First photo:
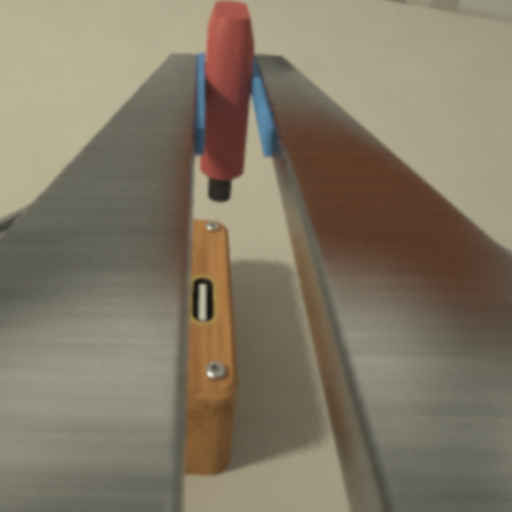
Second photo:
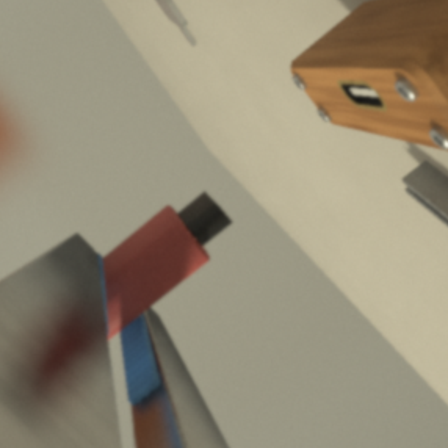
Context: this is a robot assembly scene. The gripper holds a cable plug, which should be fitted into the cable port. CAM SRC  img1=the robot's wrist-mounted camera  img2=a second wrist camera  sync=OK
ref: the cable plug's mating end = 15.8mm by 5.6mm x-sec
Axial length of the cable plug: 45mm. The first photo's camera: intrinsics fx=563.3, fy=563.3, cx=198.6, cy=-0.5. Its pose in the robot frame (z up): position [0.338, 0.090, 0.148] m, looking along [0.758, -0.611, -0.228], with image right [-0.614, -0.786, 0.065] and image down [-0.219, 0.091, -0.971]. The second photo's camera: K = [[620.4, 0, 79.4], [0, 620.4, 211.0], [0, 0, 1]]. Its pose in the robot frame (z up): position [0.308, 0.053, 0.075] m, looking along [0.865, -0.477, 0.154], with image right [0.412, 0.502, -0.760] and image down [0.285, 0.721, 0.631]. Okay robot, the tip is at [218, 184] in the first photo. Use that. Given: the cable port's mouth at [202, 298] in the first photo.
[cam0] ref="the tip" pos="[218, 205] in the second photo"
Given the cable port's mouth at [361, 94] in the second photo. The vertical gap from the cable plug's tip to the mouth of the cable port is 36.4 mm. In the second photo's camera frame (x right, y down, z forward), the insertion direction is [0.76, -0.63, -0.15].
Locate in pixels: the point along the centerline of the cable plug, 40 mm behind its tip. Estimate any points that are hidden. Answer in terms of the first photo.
[230, 30]

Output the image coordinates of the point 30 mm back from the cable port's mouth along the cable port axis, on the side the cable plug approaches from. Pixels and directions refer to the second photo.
[243, 188]

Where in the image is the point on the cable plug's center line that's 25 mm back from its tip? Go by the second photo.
[125, 280]

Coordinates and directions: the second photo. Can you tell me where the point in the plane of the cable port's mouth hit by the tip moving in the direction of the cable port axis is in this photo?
[364, 89]

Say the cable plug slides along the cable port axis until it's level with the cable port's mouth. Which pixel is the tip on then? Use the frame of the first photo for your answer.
[208, 308]

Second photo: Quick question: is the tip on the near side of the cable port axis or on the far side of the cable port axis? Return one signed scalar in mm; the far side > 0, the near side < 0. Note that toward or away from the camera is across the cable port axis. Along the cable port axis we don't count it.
-3.6

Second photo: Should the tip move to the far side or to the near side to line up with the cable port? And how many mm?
far side, 3.6 mm

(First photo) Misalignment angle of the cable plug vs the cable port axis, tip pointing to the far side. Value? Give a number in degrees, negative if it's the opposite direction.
0
